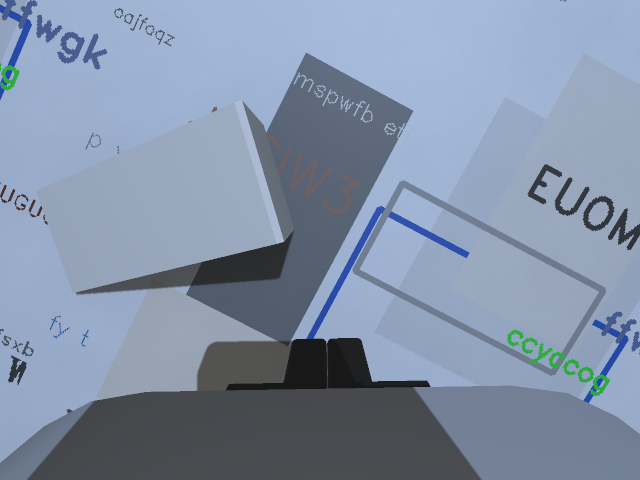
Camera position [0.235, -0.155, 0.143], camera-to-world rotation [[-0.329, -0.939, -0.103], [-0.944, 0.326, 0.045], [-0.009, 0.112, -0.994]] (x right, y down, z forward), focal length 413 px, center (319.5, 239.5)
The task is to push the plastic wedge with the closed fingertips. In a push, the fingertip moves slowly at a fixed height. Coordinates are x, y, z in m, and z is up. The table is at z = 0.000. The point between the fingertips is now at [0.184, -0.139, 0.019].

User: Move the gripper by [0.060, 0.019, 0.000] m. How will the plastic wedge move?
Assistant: It slides, and turns counterclockwise by about 10° (seen from above).

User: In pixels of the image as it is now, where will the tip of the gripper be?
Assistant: [202, 203]

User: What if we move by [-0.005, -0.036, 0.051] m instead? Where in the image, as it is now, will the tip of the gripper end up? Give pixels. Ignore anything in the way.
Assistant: [519, 436]
